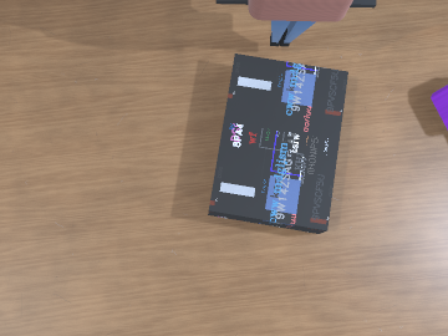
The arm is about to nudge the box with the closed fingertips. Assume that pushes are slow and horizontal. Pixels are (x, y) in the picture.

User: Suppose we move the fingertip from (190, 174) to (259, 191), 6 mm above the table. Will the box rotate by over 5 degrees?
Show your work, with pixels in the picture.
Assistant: In the picture, it goes mostly right.
The center of mass is at (277, 144).
The push's line passes below the center of mass.
Pushing right, below the center of mass, turns it counterclockwise.
Answer: Yes.
